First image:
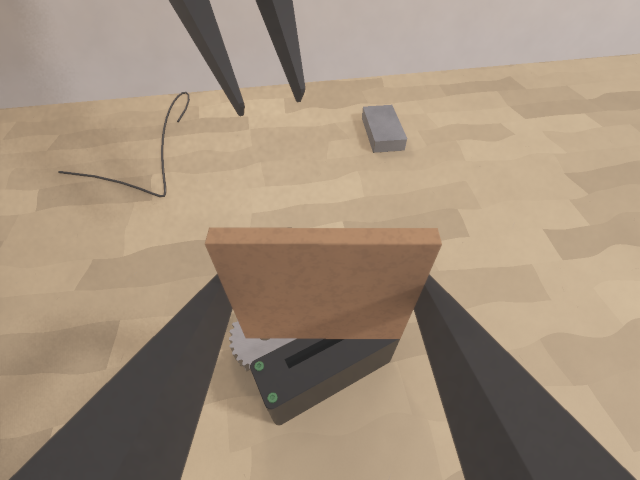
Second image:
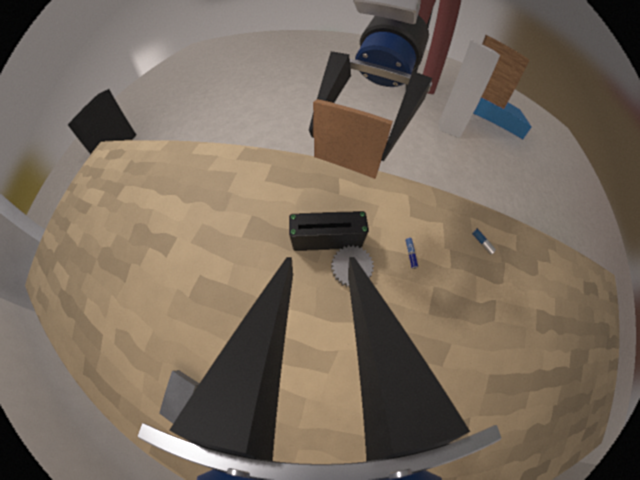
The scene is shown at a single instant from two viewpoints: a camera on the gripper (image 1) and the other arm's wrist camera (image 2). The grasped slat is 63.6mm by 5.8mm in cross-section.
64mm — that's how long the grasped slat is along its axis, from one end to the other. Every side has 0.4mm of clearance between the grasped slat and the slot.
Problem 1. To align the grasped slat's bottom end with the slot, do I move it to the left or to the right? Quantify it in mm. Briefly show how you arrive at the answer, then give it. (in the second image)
Bottom at [345, 165], slot at [324, 225]
Gap along the axis ≈ 78.1 mm
Pushed straight in, it lands at [338, 209]
Its miss has a component of 12.2 px to the right
Scale that way ≈ 0.82 px/mm
Offset = 12.2 / 0.82 = 14.9 mm
Answer: left, 14.9 mm
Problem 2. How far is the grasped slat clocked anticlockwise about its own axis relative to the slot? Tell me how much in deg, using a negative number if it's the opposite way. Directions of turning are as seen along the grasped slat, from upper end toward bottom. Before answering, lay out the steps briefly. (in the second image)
Across its bottom, its midline runs from [315, 155] to [376, 177]
Matched to the slot, that would run from [311, 166] to [376, 165]
So it's rolled about 29° clockwise
Answer: -29
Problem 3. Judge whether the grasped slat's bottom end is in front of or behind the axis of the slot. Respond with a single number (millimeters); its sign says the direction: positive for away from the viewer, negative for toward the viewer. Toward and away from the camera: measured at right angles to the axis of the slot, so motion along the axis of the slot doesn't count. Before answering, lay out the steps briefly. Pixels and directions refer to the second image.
The second image: bottom at [345, 165], slot at [324, 225]
The first image: bottom at [322, 332], slot at [331, 340]
Let g be the gap along the axis, d the offset away from the second image's camera, and s the offset to the right in the second image
s ≈ 14.9 mm
In the second image it looks 59.2 mm out along the axis: 0.49 g + 0.87 d - 0.05 s = 59.2
In the first image it looks 3.0 mm out along the axis: 0.38 g - 0.85 d - 0.36 s = 3.0
Solving: g = 77.9 mm, d = 25.0 mm
Answer: +25.0
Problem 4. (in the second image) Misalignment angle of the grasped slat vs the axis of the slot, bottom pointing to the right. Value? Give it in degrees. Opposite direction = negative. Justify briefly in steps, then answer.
Bottom at [345, 165]
50 mm back along its center line: [350, 123]
If it were straight, that would be at [350, 123]
The difference has a component of 0.0 px to the right
At about 1.25 px/mm, that's 0.0 / 1.25 = 0.0 mm
Its upper end leans asin(0.0 / 50) = 0° that way
Answer: 0
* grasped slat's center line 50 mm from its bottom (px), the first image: [322, 263]
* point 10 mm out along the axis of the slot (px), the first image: [332, 333]
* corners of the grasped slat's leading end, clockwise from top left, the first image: [247, 325], [398, 325], [400, 339], [245, 338]
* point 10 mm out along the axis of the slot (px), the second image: [325, 221]
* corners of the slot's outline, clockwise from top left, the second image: [298, 224], [351, 222], [351, 227], [298, 229]
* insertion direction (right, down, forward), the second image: [0.00, 0.43, 0.90]
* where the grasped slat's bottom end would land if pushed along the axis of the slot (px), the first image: [322, 386]
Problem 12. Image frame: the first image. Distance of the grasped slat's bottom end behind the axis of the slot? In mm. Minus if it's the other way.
-28.9
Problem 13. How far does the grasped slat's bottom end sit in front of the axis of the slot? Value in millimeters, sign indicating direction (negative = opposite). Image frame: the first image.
+28.9
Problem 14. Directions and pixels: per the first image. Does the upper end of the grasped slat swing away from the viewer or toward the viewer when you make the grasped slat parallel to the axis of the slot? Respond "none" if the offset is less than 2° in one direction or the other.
none
